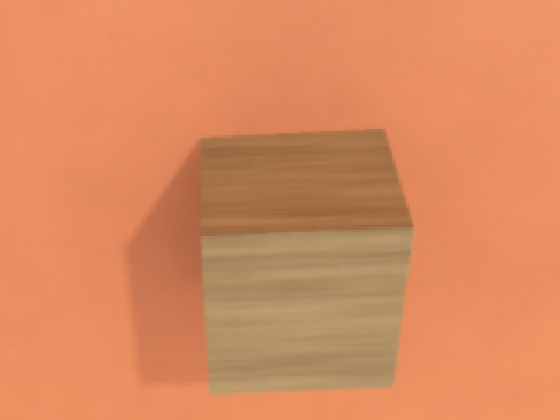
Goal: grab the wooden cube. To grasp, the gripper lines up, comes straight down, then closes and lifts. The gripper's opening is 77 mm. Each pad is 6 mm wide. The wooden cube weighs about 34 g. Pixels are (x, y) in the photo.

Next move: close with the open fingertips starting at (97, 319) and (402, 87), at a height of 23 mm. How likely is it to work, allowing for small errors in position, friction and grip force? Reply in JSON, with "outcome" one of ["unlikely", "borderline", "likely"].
{"outcome": "unlikely"}
